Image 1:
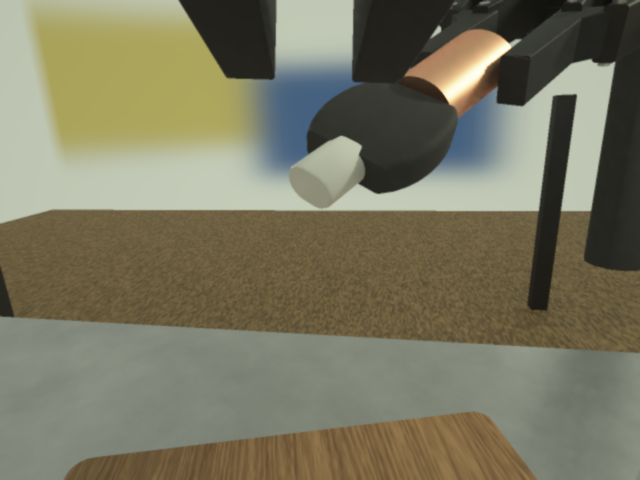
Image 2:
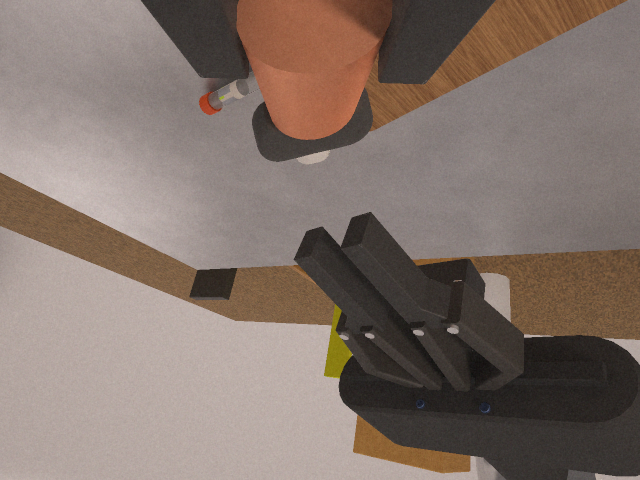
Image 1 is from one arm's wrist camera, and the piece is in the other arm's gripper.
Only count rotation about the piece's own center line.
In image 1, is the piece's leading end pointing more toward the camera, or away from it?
toward
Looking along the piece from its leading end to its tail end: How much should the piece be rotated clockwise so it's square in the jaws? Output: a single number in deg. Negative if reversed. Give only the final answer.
-15
